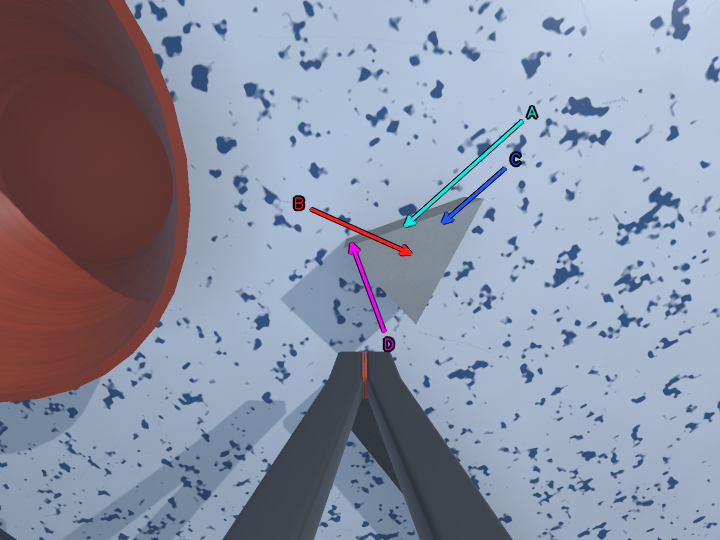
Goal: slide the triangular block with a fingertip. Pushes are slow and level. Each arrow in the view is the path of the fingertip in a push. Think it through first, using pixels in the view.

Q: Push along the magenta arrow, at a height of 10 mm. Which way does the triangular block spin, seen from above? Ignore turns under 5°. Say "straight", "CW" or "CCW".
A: Center of mass: [409, 253]
Path: [384, 331] to [351, 244]
Looking along the push, its line passes 23 mm left of the center of mass.
Pushing on the left turns it clockwise.
Answer: CW
